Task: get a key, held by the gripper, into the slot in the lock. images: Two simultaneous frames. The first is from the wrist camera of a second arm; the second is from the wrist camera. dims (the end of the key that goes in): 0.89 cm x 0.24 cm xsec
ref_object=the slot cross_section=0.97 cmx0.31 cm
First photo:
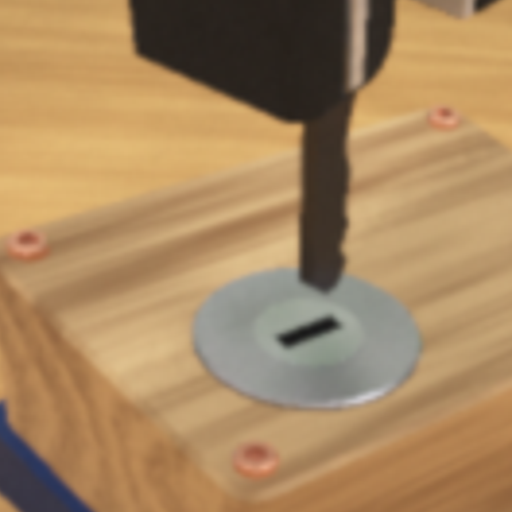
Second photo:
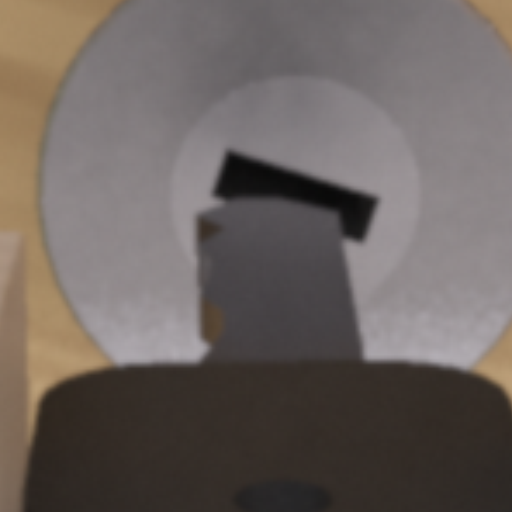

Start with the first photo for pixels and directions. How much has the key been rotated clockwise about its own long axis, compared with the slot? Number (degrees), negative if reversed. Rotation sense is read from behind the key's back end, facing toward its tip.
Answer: -18
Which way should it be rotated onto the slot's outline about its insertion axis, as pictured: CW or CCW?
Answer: CW
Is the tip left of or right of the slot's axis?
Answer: Right
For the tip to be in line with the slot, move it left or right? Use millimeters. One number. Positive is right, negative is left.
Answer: -2
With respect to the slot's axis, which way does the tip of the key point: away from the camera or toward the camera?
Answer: Away
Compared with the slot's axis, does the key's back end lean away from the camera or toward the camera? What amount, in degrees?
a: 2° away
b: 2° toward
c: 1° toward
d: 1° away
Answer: b
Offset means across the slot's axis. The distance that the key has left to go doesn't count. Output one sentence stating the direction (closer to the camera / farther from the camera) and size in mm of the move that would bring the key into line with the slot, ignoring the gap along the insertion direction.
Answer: Move it 1 mm closer to the camera.
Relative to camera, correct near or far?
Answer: Near
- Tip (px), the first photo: [324, 286]
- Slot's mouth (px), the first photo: [309, 331]
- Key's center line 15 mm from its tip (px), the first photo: [328, 194]
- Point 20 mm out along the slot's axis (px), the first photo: [312, 208]
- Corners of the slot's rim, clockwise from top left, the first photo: [272, 337], [330, 315], [344, 326], [286, 349]
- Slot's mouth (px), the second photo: [295, 196]
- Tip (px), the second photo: [257, 219]
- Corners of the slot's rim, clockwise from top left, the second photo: [226, 148], [380, 197], [363, 244], [210, 196]
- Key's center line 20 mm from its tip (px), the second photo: [266, 330]
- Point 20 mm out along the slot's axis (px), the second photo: [297, 308]
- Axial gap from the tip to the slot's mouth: 7 mm
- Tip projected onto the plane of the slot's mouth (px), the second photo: [258, 185]
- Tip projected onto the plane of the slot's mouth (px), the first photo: [322, 326]
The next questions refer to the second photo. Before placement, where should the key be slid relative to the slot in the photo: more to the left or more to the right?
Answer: It should be slid more to the right.
